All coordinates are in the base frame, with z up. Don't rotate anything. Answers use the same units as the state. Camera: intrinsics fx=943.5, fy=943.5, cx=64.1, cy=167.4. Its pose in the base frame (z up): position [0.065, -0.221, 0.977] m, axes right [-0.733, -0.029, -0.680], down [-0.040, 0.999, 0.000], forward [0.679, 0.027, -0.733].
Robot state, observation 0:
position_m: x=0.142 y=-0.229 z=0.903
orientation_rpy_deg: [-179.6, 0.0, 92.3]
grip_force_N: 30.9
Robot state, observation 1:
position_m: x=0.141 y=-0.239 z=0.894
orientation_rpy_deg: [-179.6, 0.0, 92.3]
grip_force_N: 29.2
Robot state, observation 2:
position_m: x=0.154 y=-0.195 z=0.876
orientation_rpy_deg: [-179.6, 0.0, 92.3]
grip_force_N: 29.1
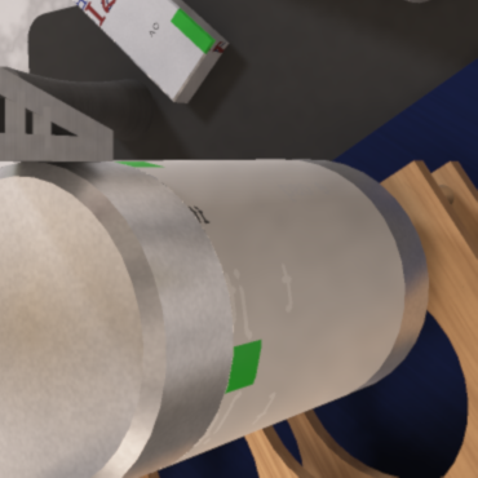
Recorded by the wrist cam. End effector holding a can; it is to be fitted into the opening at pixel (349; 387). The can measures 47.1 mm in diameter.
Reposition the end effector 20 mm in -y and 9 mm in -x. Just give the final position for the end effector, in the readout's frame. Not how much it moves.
x=0.145 y=-0.215 z=0.876
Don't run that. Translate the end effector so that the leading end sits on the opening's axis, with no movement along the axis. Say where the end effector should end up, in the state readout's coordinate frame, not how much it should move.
x=0.151 y=-0.171 z=0.876
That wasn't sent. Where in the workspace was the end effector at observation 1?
x=0.141 y=-0.239 z=0.894
